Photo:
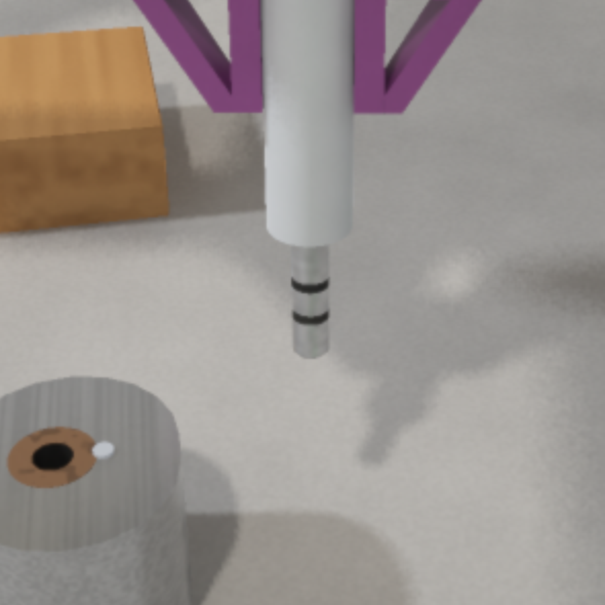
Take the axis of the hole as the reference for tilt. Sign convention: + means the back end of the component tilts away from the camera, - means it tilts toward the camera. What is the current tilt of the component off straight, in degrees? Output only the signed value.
+3
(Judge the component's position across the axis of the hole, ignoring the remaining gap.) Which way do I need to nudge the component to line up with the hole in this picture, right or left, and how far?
Left, 25.2 mm
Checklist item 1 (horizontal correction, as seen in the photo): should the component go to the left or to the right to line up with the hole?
Left
